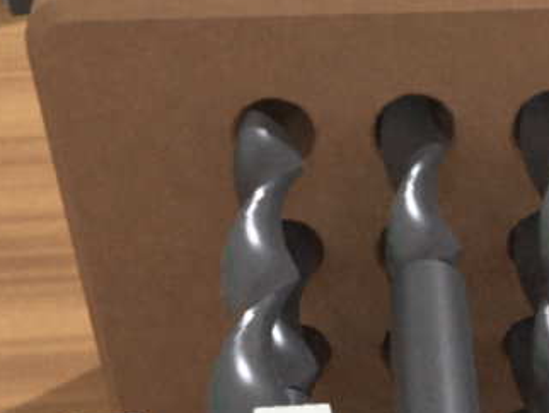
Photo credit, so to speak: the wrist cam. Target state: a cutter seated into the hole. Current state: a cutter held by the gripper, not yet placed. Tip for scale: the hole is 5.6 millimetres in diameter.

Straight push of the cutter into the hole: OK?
Not yet. Move the cutter 1 mm away from the camera. Then slide it straight in.
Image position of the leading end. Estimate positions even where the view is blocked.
[271, 137]
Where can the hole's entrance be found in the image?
[275, 137]
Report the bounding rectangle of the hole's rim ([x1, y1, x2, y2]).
[234, 101, 315, 173]
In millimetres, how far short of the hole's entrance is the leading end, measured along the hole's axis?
2 mm
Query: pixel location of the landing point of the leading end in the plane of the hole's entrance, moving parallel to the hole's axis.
[271, 120]
